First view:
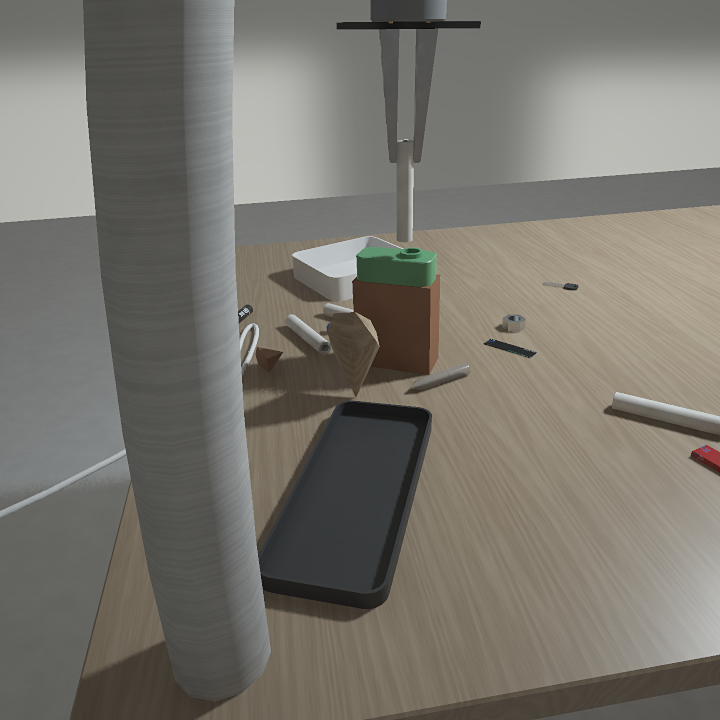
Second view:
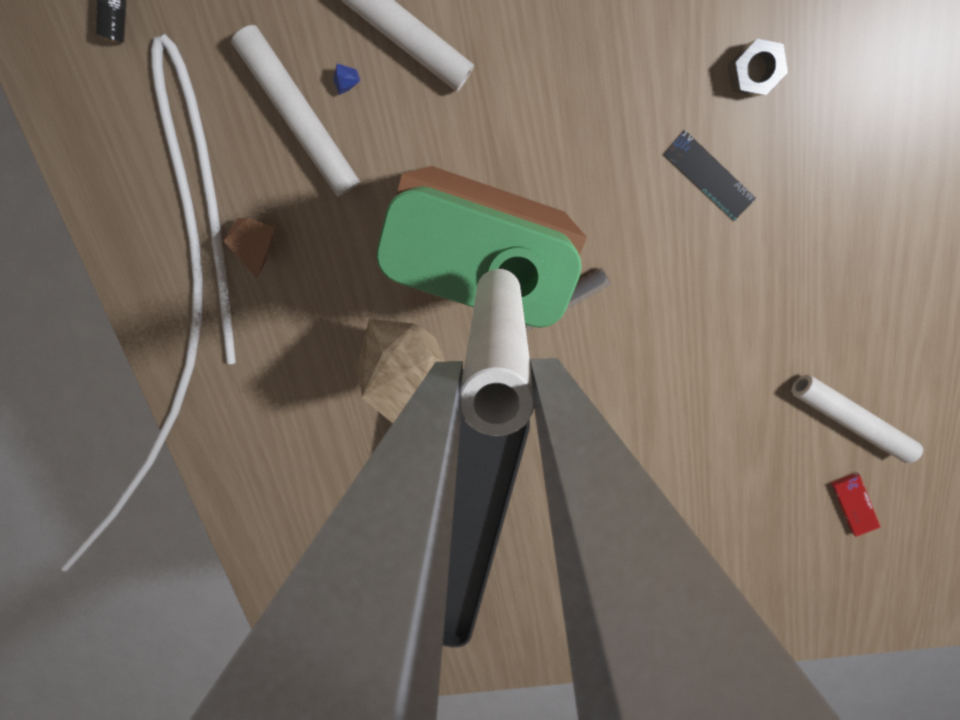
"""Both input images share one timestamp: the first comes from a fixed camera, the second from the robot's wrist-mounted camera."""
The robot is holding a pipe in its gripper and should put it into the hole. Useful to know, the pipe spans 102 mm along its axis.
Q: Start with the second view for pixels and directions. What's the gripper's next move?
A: Move the pipe 8 mm to the right and 2 mm toward the top of the picture. Then slide it straight in.
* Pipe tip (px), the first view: (404,239)
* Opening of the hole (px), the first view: (411,251)
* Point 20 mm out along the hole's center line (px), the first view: (411,233)
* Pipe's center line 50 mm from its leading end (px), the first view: (404,193)
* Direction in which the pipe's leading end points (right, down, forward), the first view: [0.03, 0.88, 0.47]
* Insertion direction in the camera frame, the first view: [0.04, 0.88, 0.47]
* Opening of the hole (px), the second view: (517,277)
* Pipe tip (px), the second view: (498,290)
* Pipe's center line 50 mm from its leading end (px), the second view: (497,330)
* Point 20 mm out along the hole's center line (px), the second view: (518,289)
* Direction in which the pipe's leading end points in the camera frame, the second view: [0.04, -0.37, 0.93]
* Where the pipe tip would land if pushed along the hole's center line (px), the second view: (498,282)
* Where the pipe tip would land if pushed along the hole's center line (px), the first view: (404,251)
